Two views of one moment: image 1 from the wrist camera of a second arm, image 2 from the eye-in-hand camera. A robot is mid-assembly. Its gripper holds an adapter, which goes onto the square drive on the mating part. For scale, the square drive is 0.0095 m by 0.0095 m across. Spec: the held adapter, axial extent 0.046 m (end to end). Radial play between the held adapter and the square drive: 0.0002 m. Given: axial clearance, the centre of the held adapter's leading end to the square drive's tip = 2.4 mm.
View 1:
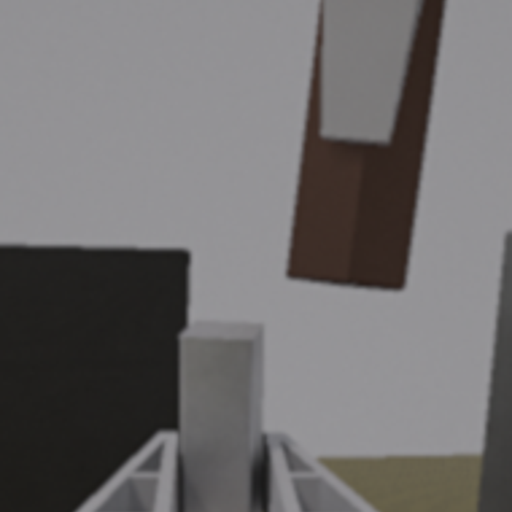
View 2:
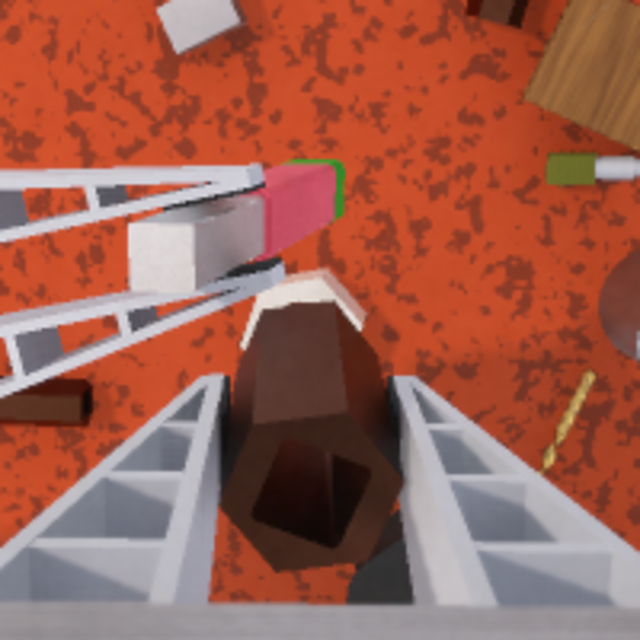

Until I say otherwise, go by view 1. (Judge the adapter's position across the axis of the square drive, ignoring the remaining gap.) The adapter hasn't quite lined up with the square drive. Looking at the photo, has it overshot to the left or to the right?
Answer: It has overshot to the right.

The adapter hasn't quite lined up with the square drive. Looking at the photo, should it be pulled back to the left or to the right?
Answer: It should be pulled back to the left.

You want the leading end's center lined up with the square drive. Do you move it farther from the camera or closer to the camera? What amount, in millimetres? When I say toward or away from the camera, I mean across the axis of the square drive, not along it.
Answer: 19 mm closer

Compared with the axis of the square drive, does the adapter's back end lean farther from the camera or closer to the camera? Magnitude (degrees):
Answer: 13° farther

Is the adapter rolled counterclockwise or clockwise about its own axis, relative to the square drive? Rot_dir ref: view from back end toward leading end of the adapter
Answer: Clockwise

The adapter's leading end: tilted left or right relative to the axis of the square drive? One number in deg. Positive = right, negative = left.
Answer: -6

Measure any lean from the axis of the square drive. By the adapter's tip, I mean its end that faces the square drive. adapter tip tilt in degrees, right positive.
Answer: -6
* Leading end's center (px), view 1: (343, 284)
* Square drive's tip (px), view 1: (223, 329)
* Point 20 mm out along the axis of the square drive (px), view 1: (223, 171)
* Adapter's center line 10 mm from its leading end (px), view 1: (353, 213)
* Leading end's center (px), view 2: (306, 363)
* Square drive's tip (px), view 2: (161, 258)
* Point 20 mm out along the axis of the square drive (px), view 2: (108, 281)
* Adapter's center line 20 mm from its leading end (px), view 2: (308, 412)
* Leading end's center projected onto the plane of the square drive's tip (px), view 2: (310, 360)
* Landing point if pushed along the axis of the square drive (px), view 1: (343, 301)

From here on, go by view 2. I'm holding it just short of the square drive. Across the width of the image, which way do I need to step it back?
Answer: To the left.
